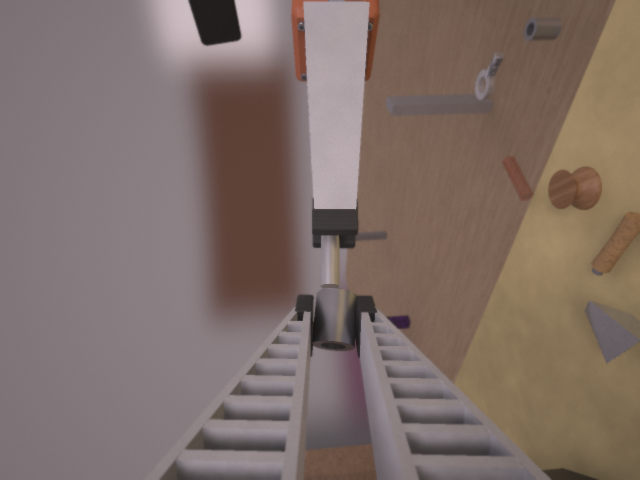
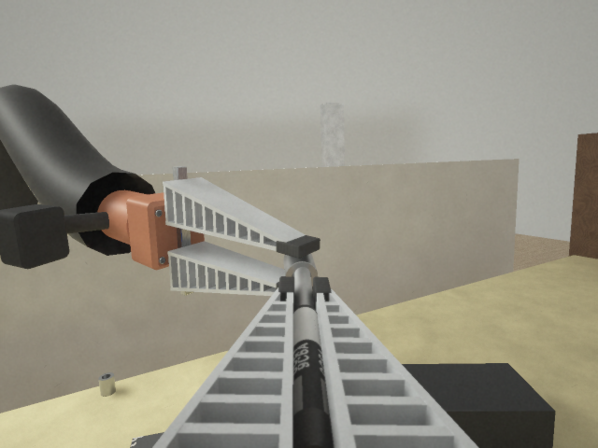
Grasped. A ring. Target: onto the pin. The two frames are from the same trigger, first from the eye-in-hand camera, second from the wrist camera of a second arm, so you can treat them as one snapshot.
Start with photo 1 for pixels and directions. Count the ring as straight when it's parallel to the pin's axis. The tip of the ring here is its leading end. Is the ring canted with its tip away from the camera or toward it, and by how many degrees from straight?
Tip away from the camera, 5°

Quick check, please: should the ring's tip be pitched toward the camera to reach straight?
Yes

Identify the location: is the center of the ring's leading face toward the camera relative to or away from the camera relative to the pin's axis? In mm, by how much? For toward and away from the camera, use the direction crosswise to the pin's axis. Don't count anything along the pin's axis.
0 mm

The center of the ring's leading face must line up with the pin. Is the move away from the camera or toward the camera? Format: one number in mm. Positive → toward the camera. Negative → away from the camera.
0

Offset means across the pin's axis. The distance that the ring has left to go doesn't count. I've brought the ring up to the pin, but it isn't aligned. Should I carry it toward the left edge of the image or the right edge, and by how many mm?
The left edge, 3 mm

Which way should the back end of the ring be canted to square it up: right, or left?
It should be canted right.

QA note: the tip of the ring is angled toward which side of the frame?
Right

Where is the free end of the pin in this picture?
x=330, y=286

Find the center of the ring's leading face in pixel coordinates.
x=336, y=295

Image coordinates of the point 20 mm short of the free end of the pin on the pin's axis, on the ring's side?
x=329, y=334

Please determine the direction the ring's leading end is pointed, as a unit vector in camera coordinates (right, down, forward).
[0.10, -0.88, 0.47]

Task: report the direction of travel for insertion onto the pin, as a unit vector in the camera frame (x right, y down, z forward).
[0.02, -0.92, 0.40]

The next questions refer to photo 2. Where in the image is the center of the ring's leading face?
x=301, y=276

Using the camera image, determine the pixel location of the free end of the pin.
x=302, y=274

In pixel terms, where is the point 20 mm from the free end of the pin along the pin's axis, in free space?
x=301, y=260

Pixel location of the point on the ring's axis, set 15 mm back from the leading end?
x=299, y=264

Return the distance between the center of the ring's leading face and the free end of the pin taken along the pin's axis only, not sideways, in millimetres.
4

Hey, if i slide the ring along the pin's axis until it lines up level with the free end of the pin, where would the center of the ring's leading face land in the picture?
x=301, y=279

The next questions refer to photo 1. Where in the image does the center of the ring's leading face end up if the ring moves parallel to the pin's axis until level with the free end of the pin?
x=336, y=286

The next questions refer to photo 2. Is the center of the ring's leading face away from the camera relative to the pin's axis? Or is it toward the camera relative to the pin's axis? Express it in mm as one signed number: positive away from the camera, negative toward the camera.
3

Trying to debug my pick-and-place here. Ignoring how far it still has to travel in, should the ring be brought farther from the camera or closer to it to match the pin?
Closer
